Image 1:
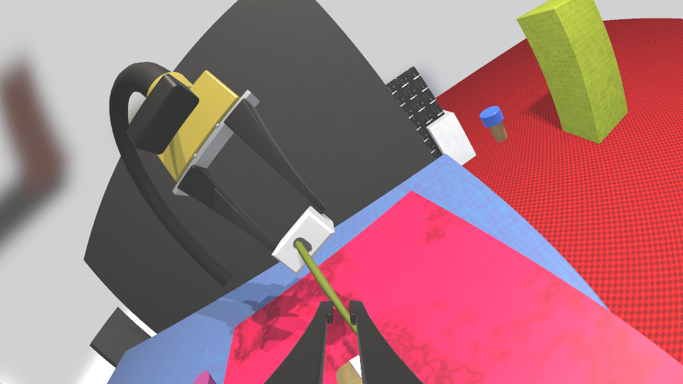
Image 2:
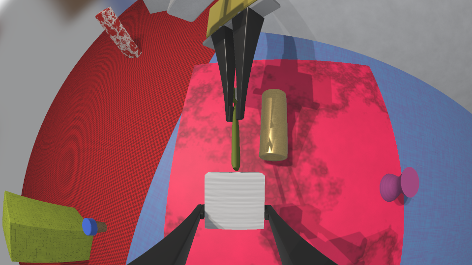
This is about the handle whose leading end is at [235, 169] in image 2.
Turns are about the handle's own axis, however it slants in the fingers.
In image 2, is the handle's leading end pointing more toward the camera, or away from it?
Toward
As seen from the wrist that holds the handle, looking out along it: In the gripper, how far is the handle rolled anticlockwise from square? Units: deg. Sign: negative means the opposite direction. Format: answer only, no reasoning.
9
